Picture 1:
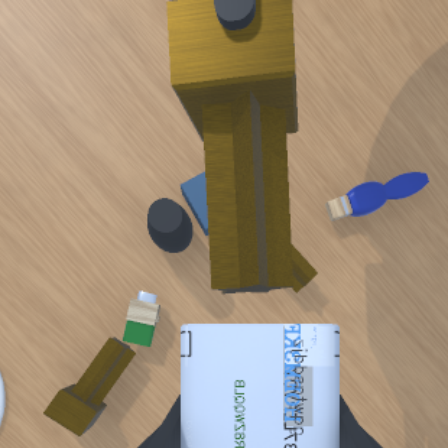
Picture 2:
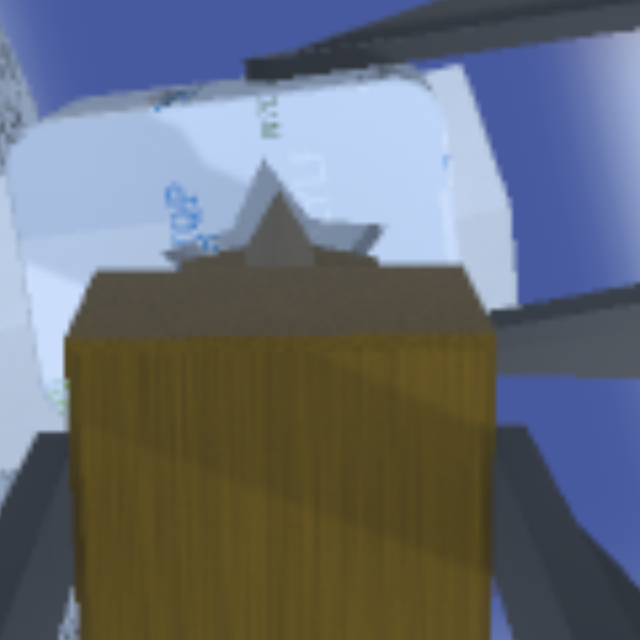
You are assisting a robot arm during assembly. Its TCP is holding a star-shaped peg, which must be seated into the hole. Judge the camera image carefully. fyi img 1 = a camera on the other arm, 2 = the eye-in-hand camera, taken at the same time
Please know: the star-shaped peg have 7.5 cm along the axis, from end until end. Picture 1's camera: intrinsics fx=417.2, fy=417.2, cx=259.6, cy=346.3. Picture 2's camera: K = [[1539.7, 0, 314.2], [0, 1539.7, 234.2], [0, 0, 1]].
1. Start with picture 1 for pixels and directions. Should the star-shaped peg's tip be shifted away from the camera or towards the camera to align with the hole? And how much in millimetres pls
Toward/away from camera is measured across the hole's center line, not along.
0.9 mm away
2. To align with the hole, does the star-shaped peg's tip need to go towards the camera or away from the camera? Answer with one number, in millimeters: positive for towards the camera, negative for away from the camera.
-0.9
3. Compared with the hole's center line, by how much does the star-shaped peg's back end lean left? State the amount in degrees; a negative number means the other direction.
3
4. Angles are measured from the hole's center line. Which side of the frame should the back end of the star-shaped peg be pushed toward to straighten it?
Right
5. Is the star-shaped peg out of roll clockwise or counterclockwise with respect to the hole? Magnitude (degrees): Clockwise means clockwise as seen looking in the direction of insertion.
7° clockwise
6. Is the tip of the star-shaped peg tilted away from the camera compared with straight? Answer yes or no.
yes
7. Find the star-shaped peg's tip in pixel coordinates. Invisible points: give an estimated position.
(250, 289)
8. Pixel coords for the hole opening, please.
(248, 329)
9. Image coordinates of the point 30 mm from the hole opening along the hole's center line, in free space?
(248, 230)
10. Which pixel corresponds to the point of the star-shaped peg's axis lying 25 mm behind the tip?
(246, 205)
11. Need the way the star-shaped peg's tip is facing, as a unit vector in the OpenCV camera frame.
[0.05, 1.00, 0.03]
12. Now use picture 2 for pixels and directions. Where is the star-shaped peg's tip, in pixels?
(280, 289)
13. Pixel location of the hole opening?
(278, 275)
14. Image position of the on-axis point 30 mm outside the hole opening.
(264, 331)
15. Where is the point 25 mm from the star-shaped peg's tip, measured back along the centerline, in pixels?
(281, 349)
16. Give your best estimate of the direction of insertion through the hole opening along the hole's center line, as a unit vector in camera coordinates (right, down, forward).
[0.03, -0.18, 0.98]
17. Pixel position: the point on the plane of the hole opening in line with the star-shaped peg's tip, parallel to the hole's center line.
(284, 270)
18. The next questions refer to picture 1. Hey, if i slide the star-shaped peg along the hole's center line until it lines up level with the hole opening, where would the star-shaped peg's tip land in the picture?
(250, 328)
